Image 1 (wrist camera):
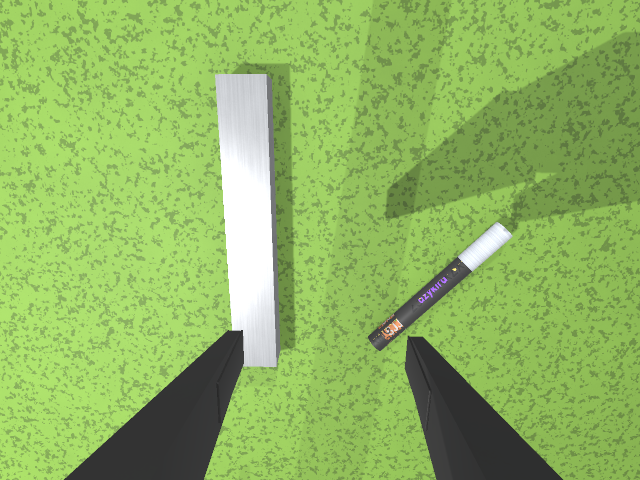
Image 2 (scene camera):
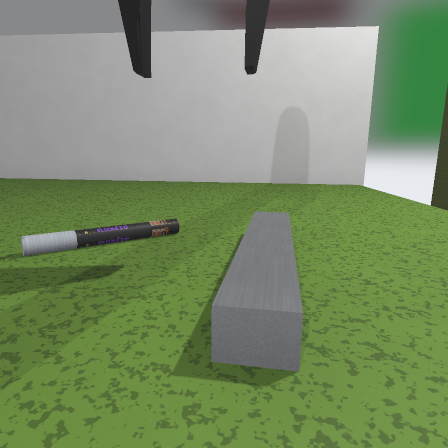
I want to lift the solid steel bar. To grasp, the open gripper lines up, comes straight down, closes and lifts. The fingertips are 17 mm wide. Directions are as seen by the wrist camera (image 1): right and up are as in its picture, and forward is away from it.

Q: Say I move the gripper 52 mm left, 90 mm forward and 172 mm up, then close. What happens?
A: It swings in the fingers, since they grip too far from its center of mass.

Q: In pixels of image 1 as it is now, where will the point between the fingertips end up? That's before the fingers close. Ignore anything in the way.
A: (249, 69)

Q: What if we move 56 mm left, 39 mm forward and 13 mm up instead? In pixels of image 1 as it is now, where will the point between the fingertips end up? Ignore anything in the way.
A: (224, 306)

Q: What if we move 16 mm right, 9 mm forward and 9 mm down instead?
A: (357, 362)
